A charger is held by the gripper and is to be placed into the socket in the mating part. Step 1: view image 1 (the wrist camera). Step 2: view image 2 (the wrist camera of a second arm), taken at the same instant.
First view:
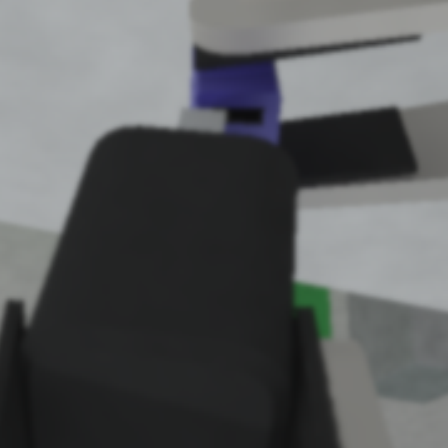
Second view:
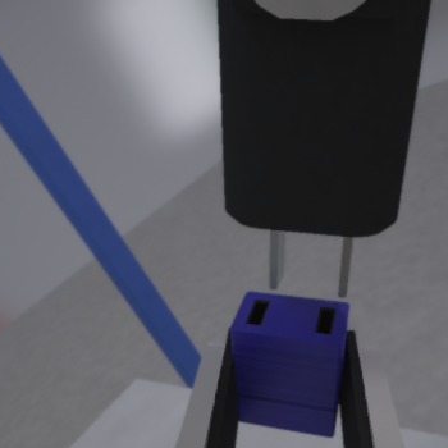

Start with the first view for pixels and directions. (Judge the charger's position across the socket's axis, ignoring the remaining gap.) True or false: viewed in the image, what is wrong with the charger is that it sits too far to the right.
False
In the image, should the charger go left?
No
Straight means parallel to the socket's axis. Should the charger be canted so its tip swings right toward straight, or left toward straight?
Left
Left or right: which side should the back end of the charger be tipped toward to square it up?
Right
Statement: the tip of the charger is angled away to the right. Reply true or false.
true
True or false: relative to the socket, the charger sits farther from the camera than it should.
False
